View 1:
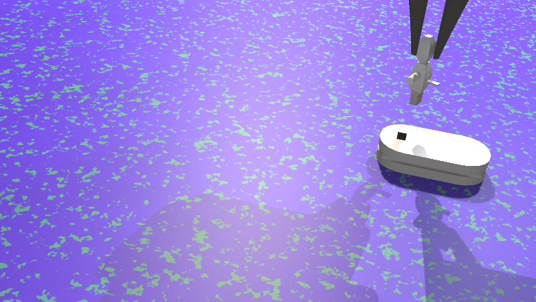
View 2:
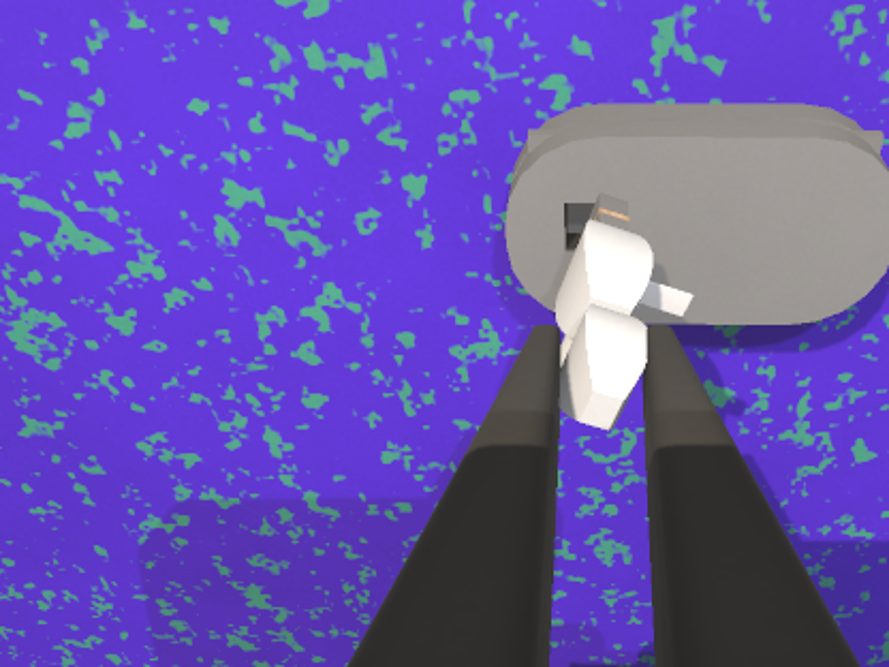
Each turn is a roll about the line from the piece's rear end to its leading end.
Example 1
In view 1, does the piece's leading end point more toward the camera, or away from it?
away

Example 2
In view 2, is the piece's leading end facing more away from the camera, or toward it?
away

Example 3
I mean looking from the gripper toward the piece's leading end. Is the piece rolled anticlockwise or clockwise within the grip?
clockwise
